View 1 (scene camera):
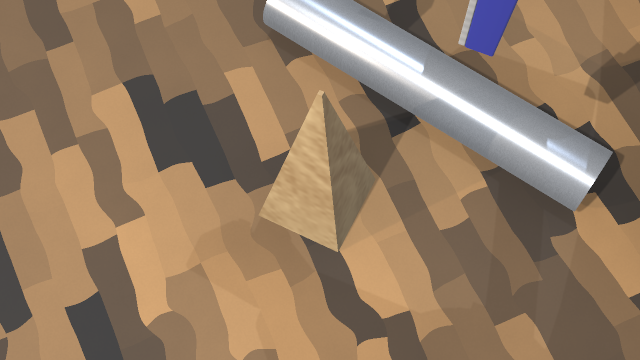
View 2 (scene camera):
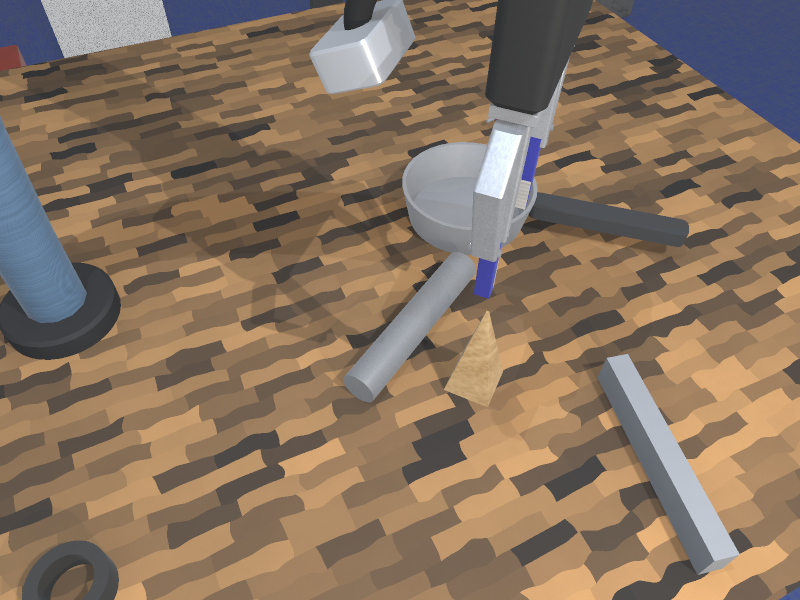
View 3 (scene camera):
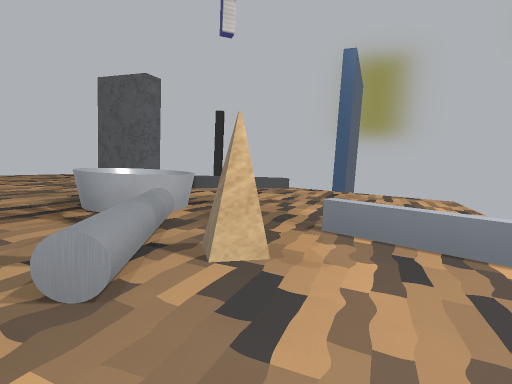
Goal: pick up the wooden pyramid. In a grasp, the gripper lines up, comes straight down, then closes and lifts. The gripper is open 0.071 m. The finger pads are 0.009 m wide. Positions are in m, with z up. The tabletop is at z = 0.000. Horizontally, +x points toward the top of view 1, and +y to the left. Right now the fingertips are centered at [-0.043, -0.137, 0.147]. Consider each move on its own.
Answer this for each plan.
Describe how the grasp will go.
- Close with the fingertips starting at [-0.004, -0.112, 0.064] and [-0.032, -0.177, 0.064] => The fingers miss it, and close on air.
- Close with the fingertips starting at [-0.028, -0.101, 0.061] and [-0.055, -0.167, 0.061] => It's held firmly, and lifts cleanly.
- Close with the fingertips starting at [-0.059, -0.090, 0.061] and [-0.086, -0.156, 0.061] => The fingers miss it, and close on air.
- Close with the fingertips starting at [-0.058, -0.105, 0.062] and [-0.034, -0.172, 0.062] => It slips out as the fingers close.
